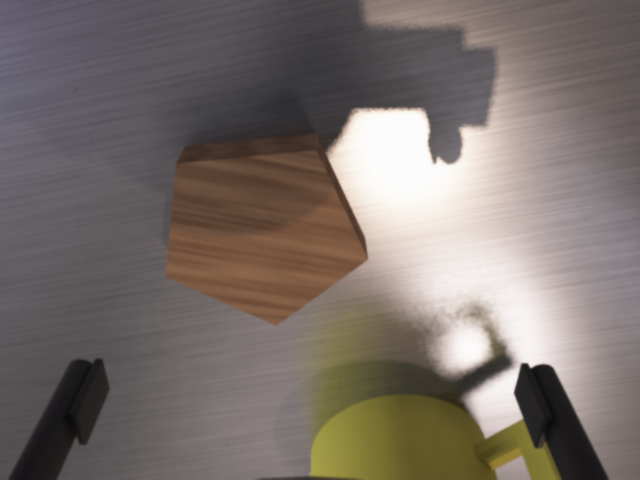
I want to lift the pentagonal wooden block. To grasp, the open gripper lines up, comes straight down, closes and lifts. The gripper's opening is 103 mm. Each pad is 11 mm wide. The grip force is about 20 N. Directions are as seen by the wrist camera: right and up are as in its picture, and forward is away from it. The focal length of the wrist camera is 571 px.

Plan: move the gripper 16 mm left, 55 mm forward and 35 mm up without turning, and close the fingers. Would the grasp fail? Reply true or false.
false
